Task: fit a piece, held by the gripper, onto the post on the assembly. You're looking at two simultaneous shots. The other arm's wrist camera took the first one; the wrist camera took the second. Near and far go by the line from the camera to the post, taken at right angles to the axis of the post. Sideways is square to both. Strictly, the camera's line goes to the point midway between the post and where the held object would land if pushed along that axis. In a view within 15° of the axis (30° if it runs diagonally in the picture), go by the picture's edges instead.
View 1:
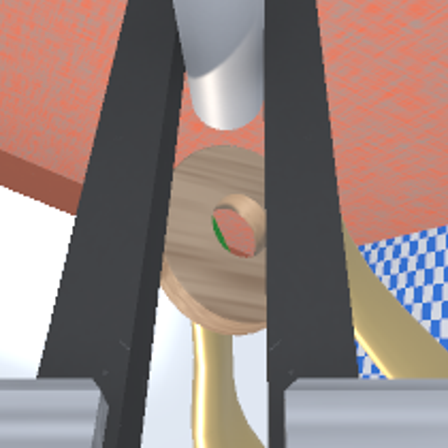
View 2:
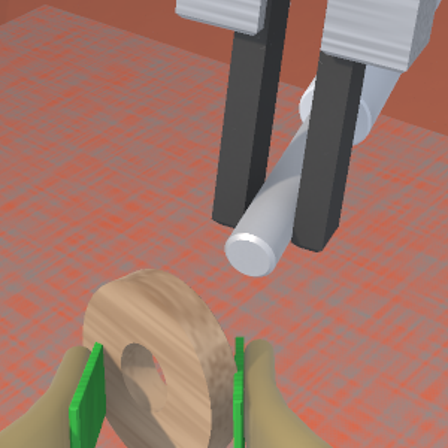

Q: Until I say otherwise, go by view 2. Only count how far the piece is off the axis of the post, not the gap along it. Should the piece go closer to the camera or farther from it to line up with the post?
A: Farther

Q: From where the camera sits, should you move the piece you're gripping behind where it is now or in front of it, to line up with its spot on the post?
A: Behind

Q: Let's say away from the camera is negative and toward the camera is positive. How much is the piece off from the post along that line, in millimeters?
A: +7.8 mm

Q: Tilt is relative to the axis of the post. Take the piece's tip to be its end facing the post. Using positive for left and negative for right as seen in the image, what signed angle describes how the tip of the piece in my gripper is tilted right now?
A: -27°

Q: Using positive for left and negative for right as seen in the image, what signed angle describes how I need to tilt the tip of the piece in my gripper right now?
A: 27°
